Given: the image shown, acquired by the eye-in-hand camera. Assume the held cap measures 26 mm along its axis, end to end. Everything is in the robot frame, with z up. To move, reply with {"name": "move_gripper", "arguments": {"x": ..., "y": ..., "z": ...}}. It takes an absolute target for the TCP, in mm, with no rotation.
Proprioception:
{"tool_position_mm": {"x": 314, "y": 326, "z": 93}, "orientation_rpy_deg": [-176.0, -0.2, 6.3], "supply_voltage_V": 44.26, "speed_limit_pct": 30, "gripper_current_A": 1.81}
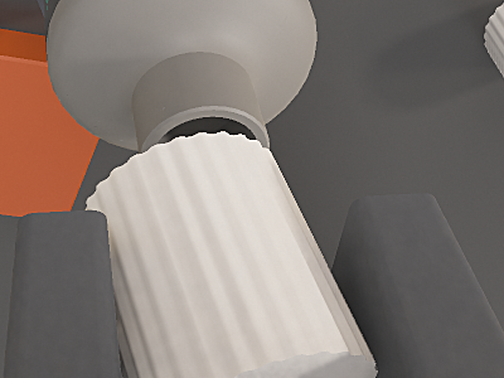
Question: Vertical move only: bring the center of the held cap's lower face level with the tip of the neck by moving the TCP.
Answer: {"name": "move_gripper", "arguments": {"x": 314, "y": 326, "z": 81}}
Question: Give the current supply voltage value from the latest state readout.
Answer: 44.26 V
